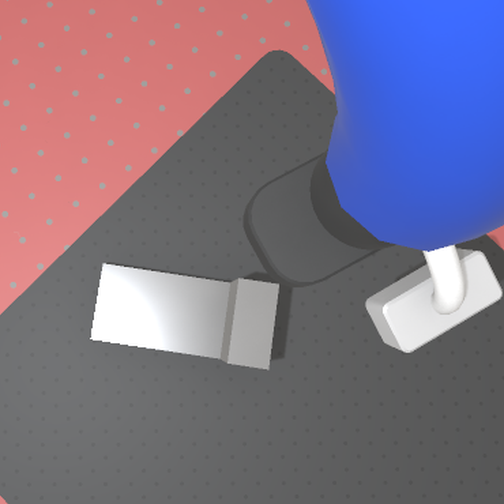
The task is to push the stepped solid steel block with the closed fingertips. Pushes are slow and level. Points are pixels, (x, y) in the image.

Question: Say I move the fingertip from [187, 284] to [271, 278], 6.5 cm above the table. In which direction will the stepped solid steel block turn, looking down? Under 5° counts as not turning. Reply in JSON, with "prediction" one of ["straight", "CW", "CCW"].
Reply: {"prediction": "CW"}
